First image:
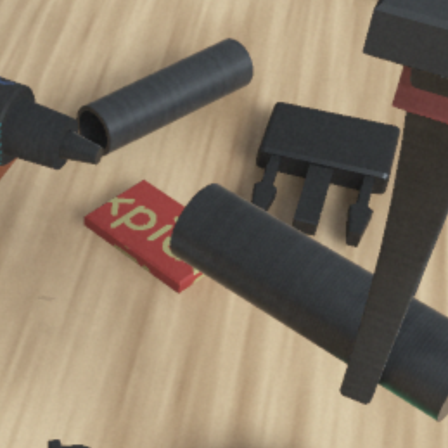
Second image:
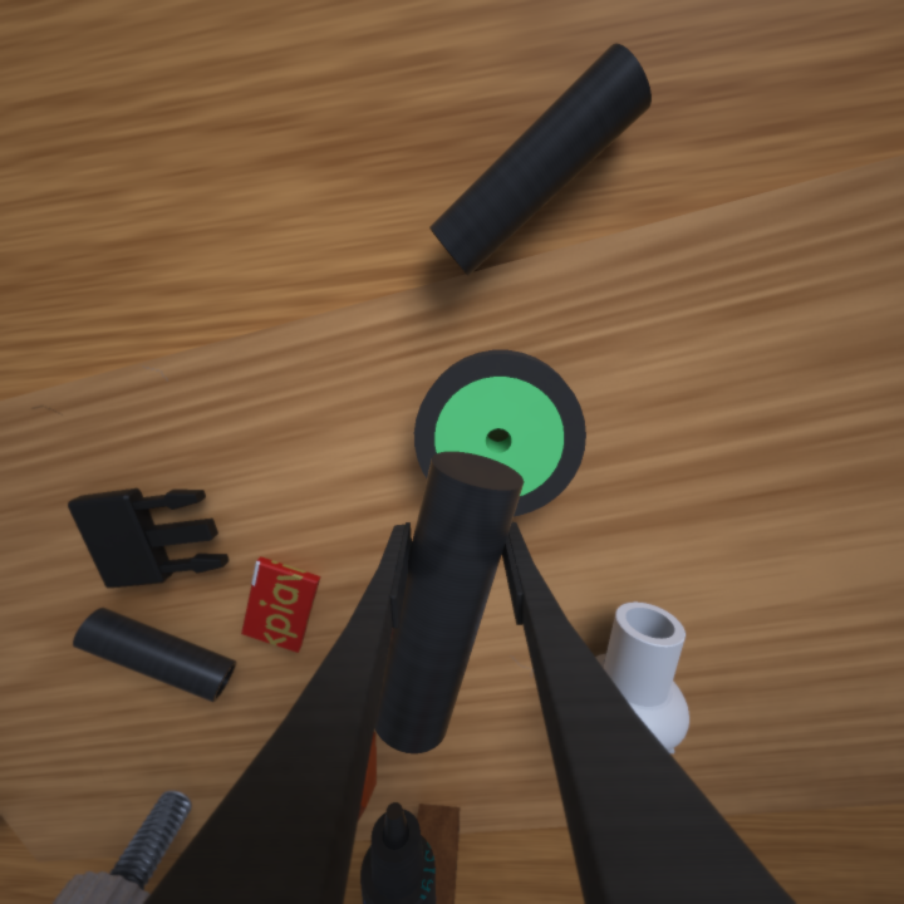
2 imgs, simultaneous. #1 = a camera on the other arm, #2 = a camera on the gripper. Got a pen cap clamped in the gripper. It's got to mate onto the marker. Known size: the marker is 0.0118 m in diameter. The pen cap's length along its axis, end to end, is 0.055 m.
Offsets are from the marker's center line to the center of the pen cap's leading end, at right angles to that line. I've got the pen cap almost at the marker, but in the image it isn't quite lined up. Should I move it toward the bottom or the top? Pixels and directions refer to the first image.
top
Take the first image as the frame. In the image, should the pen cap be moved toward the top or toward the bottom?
Top
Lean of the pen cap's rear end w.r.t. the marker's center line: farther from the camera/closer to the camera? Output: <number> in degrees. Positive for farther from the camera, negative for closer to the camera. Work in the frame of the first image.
-9
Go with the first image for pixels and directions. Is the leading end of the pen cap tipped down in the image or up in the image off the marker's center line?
up
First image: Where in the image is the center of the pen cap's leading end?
(195, 219)
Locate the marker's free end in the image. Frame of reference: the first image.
(99, 156)
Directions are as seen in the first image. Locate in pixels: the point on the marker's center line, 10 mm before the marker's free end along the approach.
(146, 172)
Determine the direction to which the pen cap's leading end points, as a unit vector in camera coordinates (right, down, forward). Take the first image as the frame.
[-0.71, -0.51, 0.49]
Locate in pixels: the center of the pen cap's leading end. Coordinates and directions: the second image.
(410, 718)
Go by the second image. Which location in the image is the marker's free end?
(394, 810)
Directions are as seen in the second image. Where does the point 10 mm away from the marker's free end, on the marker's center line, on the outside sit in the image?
(392, 777)
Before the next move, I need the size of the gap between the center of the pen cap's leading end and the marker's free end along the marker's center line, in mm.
21.9 mm
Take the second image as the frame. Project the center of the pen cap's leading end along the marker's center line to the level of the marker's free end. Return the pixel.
(413, 794)
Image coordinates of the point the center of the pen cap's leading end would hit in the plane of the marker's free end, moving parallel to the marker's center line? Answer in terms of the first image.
(90, 181)
